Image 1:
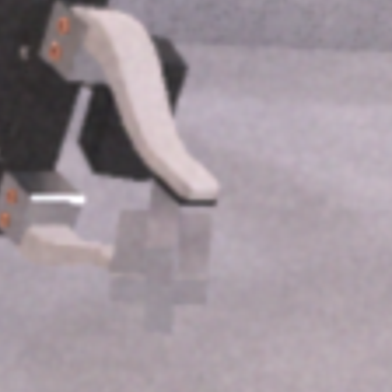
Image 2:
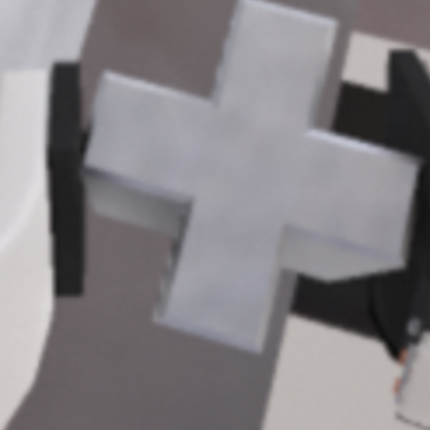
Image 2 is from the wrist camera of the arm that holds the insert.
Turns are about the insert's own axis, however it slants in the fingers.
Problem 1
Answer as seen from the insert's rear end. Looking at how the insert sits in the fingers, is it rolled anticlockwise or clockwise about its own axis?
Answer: clockwise

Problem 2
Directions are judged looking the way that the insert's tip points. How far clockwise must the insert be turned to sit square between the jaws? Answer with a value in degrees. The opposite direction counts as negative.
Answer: -18

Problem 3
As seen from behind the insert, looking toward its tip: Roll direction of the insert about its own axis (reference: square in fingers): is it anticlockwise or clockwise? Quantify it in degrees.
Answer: clockwise, 18 deg
